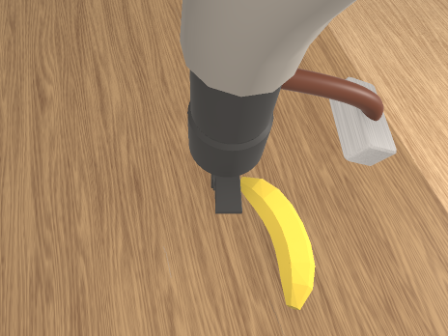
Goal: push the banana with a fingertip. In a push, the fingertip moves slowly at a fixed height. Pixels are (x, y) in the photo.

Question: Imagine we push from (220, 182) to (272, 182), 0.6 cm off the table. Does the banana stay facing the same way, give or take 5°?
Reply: No.

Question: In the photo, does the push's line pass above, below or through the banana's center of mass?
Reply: Above it

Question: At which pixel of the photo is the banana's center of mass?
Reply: (281, 230)

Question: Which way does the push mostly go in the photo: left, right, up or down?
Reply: right
